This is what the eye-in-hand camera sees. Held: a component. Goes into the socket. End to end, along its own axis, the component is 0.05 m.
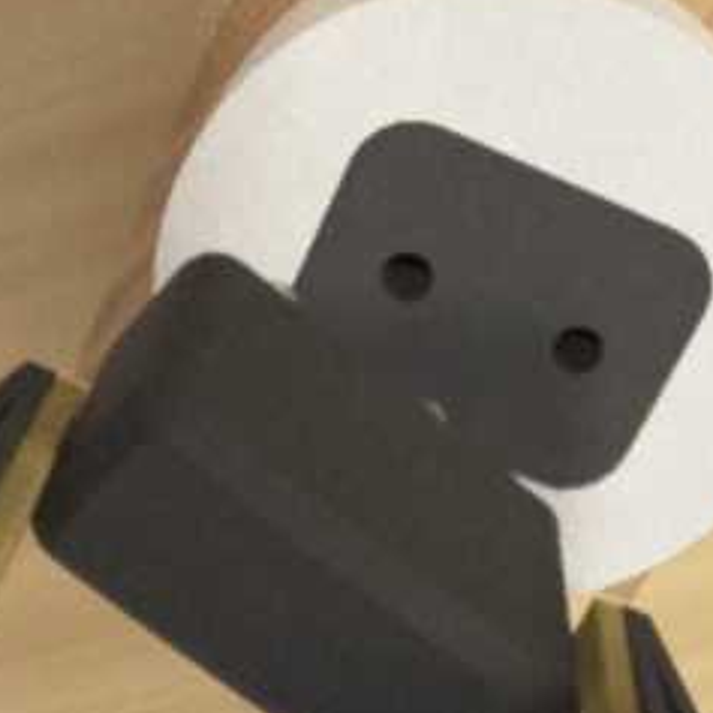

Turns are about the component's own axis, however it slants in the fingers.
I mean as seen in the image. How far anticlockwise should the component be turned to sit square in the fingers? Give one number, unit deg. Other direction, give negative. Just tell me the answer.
17

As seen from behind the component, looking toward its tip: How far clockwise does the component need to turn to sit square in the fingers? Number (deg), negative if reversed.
-17
